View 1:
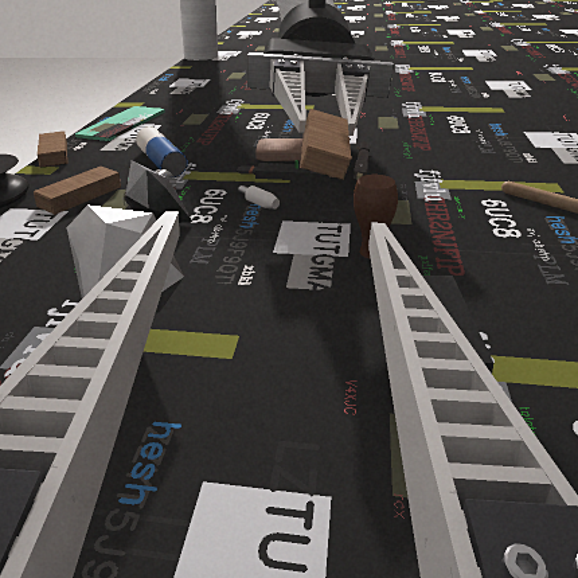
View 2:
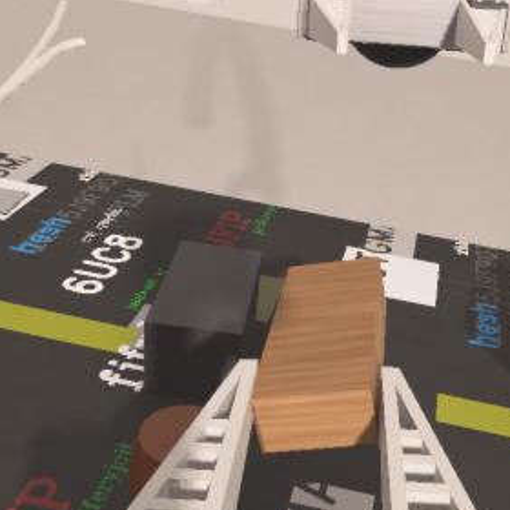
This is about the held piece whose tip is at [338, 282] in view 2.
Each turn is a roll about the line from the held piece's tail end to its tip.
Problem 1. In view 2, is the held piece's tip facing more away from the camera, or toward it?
away

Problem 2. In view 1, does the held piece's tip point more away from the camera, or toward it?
toward

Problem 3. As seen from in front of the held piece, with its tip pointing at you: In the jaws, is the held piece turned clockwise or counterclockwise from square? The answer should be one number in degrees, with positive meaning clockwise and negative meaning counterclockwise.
12
